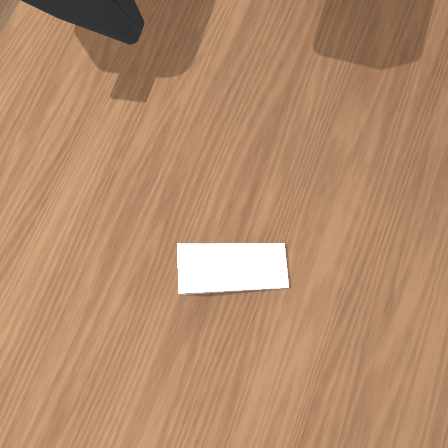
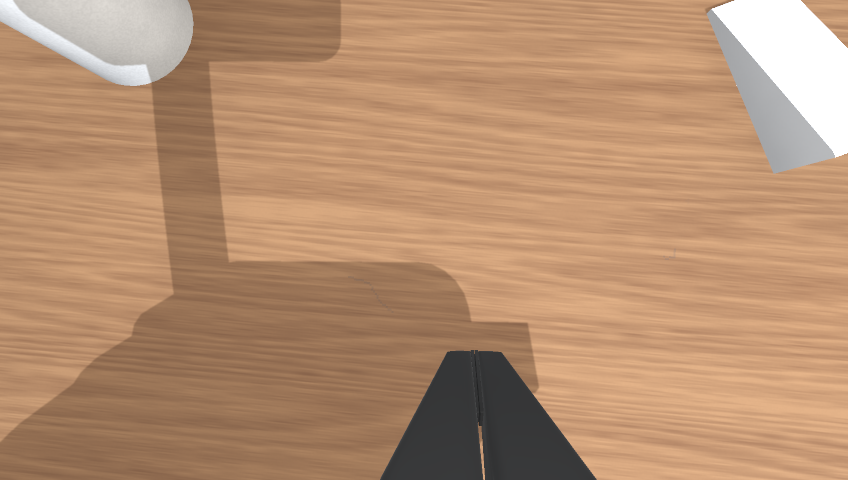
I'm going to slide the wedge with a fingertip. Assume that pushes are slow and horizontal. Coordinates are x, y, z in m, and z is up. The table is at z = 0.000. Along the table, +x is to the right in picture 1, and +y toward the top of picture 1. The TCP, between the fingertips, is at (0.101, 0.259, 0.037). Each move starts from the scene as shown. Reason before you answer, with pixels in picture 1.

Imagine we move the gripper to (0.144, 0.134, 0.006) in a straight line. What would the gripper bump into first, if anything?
Path of the gripper's tip: (138, 34) to (212, 254)
Height above the table: 0.037 m to 0.006 m
After 0.121 m, a finger hits the wedge at (188, 243).
Answer: The wedge

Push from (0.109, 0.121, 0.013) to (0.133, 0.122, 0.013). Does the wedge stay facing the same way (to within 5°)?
Center of mass: (220, 268)
Path: (150, 276) to (192, 273)
Looking along the push, its line passes 0.002 m right of the center of mass.
That leaves almost no lever to turn it.
Answer: Yes

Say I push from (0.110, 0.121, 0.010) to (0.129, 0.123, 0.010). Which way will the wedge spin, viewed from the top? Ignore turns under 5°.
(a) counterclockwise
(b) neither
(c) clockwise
Center of mass: (220, 268)
Path: (151, 275) to (185, 272)
Looking along the push, its line passes 0.001 m right of the center of mass.
That leaves almost no lever to turn it.
Answer: b
